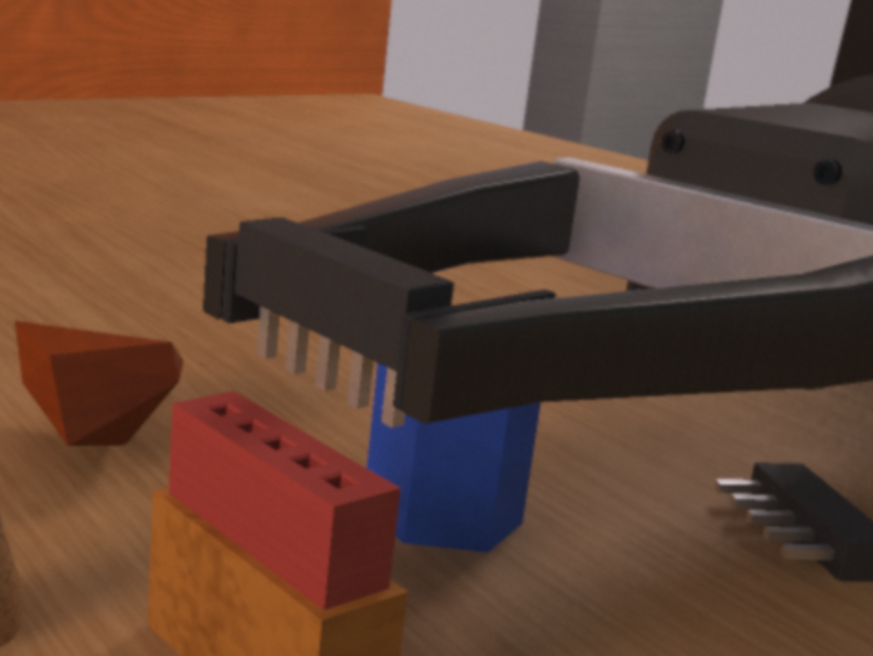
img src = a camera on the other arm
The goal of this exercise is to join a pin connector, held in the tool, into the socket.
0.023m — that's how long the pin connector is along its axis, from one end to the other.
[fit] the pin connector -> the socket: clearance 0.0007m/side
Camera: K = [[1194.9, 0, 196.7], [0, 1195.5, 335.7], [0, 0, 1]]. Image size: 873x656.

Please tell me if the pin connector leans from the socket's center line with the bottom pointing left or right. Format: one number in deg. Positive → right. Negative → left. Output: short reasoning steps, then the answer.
Bottom at (325, 387)
20 mm back along its center line: (337, 268)
If it were straight, that would be at (336, 268)
The difference has a component of 1.0 px right
At about 6.45 px/mm, that's 1.0 / 6.45 = 0.2 mm
Its upper end leans asin(0.2 / 20) = 1° that way, so its bottom points left
Answer: -1
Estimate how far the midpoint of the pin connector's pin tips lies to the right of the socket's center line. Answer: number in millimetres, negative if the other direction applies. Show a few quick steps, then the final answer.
Bottom at (325, 387), socket at (278, 442)
Gap along the axis ≈ 11.0 mm
Pushed straight in, it lands at (320, 449)
Its miss has a component of 42.0 px right
Scale that way ≈ 6.07 px/mm
Offset = 42.0 / 6.07 = 6.9 mm
Answer: 6.9
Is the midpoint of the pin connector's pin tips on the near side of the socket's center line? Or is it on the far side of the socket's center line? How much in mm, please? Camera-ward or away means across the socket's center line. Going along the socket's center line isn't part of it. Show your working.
Bottom at (325, 387), socket at (278, 442)
Gap along the axis ≈ 11.0 mm
Pushed straight in, it lands at (320, 449)
Its miss has a component of 3.6 px to the near side
Scale that way ≈ 2.44 px/mm
Offset = 3.6 / 2.44 = 1.5 mm
Answer: 1.5 mm to the near side
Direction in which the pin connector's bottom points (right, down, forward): [-0.06, 0.94, 0.33]
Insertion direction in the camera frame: [-0.05, 0.95, 0.32]
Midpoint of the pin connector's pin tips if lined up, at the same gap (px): (283, 380)
